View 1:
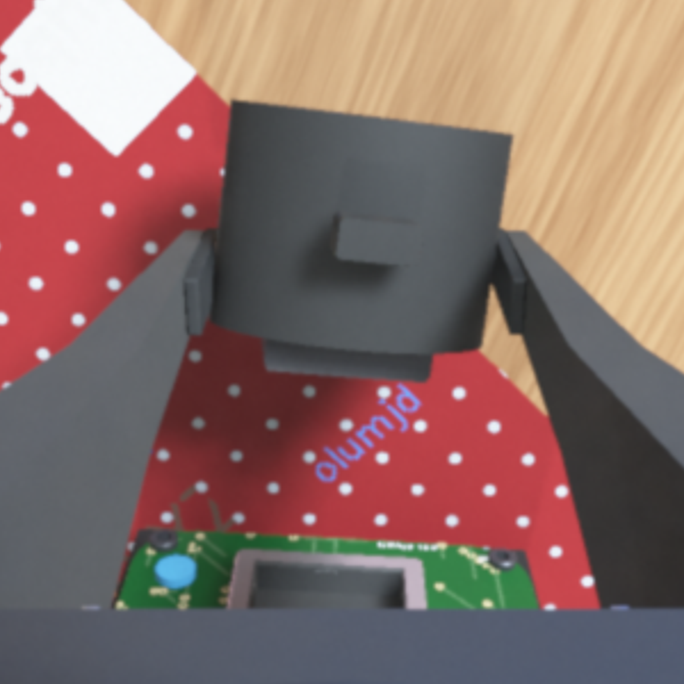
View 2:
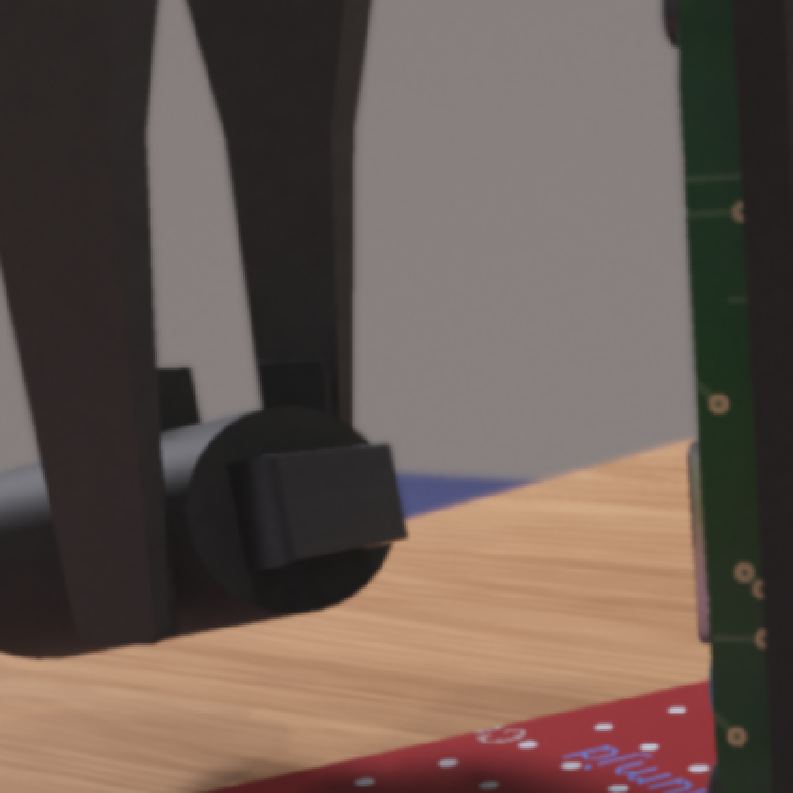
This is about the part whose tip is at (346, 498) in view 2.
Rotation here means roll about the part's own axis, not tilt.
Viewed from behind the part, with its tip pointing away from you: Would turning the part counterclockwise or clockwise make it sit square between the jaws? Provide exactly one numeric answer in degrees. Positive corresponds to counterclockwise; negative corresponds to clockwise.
-8
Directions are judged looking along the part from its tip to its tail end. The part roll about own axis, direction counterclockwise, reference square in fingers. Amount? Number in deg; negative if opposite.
-8
